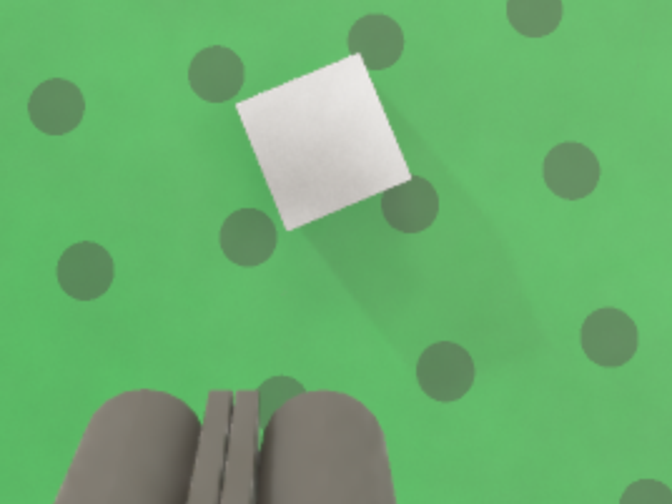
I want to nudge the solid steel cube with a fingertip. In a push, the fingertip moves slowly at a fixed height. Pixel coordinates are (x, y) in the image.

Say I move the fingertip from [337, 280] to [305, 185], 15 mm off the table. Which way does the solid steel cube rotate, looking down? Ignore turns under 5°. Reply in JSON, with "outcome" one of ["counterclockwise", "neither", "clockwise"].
{"outcome": "clockwise"}
